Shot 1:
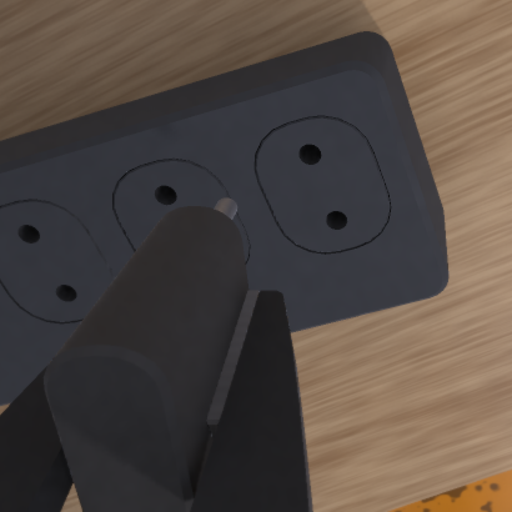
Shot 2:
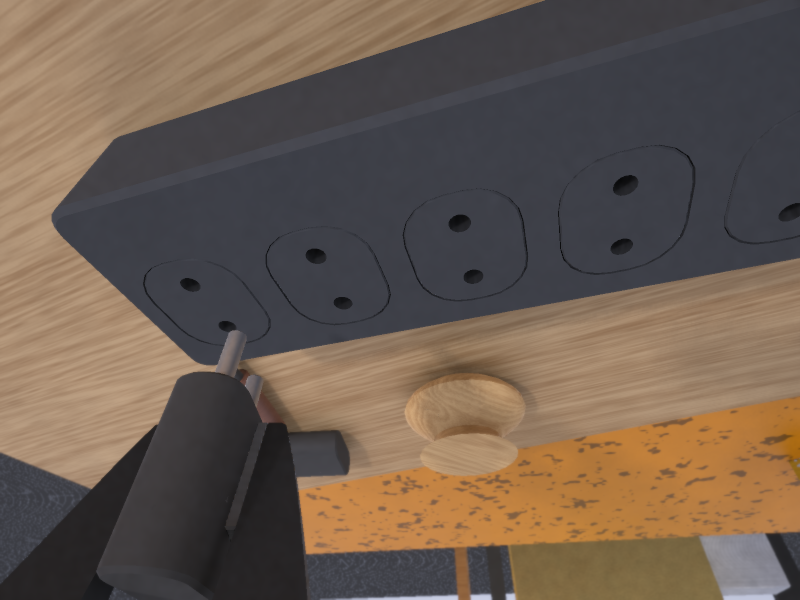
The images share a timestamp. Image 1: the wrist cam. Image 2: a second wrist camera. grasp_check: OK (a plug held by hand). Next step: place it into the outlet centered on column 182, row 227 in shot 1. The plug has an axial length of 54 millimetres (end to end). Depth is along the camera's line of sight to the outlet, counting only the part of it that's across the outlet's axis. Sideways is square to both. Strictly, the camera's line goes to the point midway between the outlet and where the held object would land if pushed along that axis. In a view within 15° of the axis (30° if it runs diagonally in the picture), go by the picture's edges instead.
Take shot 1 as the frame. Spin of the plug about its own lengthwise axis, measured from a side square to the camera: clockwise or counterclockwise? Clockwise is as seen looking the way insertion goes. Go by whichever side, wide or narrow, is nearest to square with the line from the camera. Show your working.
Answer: Across its leading end, its midline runs from [223, 244] to [242, 244]
Square to the camera, that would run from [224, 240] to [242, 248]
So it's rolled about 29° counterclockwise
Final answer: counterclockwise
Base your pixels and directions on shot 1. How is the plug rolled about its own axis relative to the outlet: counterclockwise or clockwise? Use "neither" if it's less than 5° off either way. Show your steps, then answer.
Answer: Across its leading end, its midline runs from [223, 244] to [242, 244]
Matched to the outlet, that would run from [224, 247] to [242, 242]
So it's rolled about 17° clockwise
Final answer: clockwise
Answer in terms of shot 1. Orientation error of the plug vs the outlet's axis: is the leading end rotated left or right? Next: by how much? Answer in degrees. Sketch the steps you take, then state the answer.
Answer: Leading end at [233, 244]
50 mm back along its center line: [134, 441]
If it were straight, that would be at [124, 440]
The difference has a component of 9.1 px right
At about 7.4 px/mm, that's 9.1 / 7.4 = 1.2 mm
Its tail end leans asin(1.2 / 50) = 1° that way, so its leading end points left
Final answer: 1° left
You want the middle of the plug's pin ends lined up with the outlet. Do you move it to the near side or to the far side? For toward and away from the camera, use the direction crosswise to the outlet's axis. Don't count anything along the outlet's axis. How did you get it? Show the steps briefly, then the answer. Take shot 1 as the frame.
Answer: Shot 1: leading end at [233, 244], outlet at [182, 227]
Shot 2: leading end at [247, 357], outlet at [330, 280]
Let g be the gap along the axis, d the offset away from shot 1's camera, and s the offset to the right in shot 1
s ≈ 11.9 mm
In shot 1 it looks -2.5 mm out along the axis: 0.6 g + 0.8 d - 0.05 s = -2.5
In shot 2 it looks 22.9 mm out along the axis: 0.71 g - 0.64 d - 0.27 s = 22.9
Solving: g = 20.7 mm, d = -17.9 mm
Final answer: far side
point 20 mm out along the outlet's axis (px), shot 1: [148, 273]
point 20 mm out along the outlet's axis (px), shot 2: [321, 338]
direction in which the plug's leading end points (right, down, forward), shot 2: [0.03, -0.73, 0.68]
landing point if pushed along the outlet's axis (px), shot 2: [263, 299]
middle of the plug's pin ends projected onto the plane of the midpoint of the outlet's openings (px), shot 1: [257, 200]
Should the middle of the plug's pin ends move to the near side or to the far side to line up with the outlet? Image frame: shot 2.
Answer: near side
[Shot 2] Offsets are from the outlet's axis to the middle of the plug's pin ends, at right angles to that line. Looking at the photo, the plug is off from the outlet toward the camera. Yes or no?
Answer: No
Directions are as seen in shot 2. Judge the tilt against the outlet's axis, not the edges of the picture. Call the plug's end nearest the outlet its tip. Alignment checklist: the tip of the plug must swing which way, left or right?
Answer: left
